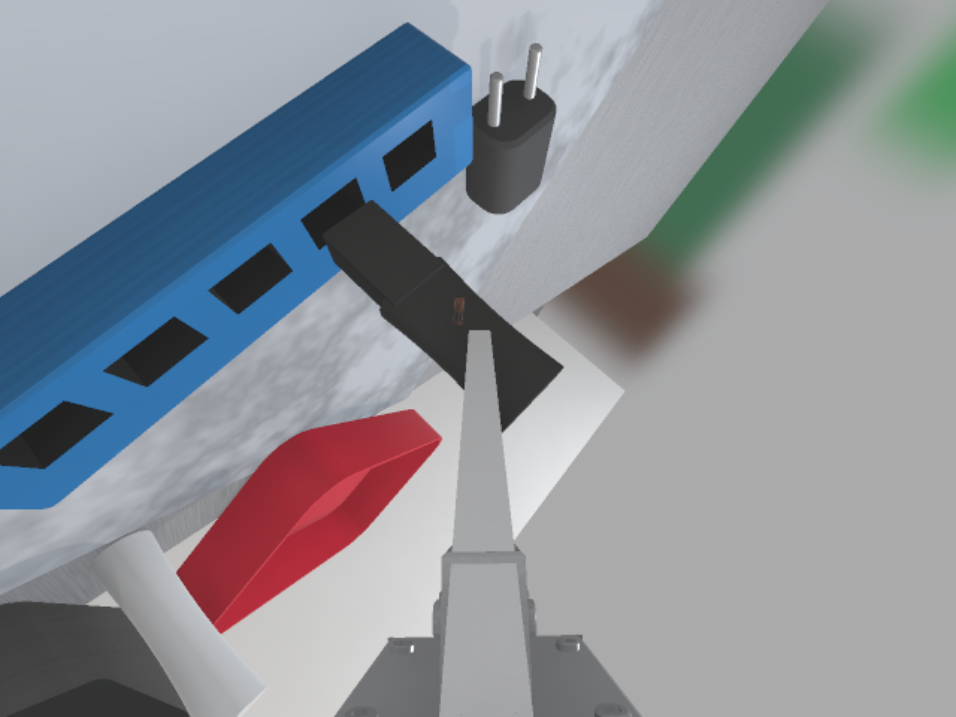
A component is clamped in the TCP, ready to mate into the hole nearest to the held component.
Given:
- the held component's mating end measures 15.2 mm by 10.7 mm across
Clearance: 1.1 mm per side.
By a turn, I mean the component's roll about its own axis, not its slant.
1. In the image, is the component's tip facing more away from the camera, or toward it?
Away
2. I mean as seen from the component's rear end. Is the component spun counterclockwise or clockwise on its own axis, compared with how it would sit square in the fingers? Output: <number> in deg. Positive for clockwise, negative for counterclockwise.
+4.0
